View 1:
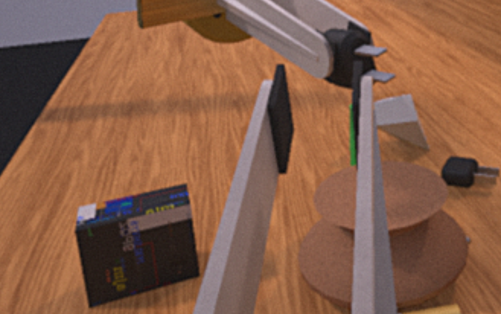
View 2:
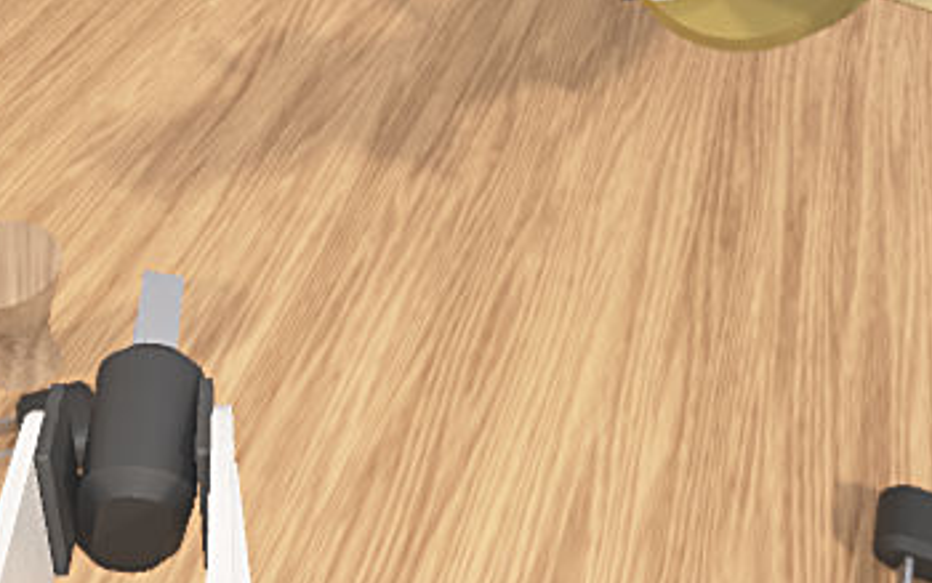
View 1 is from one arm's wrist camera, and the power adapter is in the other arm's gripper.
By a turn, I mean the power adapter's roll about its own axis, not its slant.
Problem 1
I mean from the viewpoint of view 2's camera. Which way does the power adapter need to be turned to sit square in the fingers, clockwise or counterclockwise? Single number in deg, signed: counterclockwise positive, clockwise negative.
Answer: 12
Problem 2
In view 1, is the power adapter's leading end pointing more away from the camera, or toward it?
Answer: Toward
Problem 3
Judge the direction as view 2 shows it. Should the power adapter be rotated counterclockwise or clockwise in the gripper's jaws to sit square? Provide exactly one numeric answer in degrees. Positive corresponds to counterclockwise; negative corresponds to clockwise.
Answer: 12
